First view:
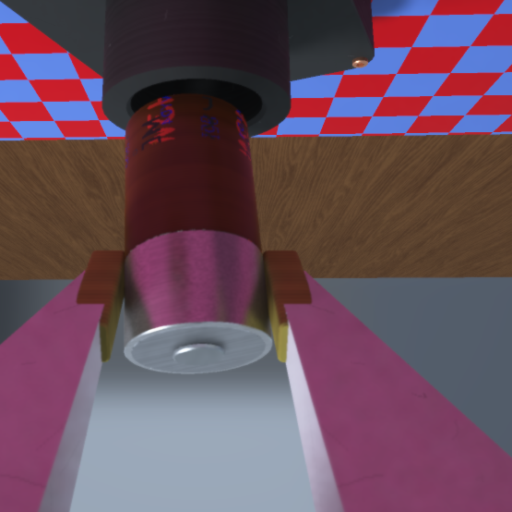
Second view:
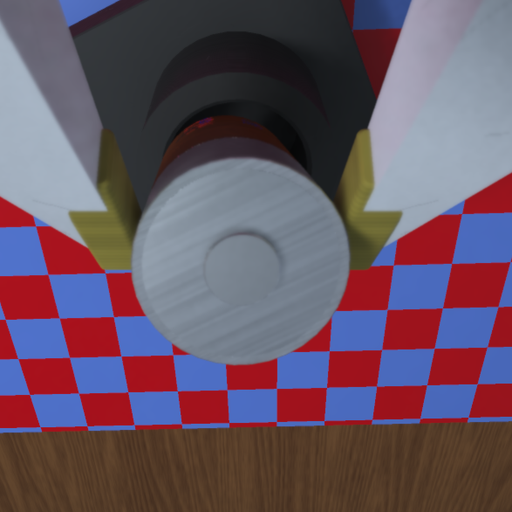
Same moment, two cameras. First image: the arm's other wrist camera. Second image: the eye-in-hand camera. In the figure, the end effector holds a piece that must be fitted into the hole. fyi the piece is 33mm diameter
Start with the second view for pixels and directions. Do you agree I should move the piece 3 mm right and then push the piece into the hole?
No. Tilt the piece's rear end 2.8 degrees left and 16.8 degrees farther from the camera, pivoting on its leading end. Then make that move, and slide it straight in.

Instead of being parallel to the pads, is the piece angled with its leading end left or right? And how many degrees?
Left, 3.0 degrees
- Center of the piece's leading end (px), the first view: [186, 134]
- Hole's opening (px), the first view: [196, 110]
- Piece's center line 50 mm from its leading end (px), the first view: [196, 305]
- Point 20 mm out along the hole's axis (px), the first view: [196, 180]
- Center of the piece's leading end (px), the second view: [226, 183]
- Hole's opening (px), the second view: [236, 171]
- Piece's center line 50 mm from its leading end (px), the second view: [237, 245]
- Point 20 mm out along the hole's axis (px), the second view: [237, 212]
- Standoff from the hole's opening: 7 mm
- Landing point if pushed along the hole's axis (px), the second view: [226, 170]
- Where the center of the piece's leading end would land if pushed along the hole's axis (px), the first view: [186, 110]

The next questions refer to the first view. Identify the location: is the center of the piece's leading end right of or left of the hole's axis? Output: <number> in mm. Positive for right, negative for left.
-3

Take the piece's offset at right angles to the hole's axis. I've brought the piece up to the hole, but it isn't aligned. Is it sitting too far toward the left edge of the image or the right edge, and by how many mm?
The left edge, 3 mm
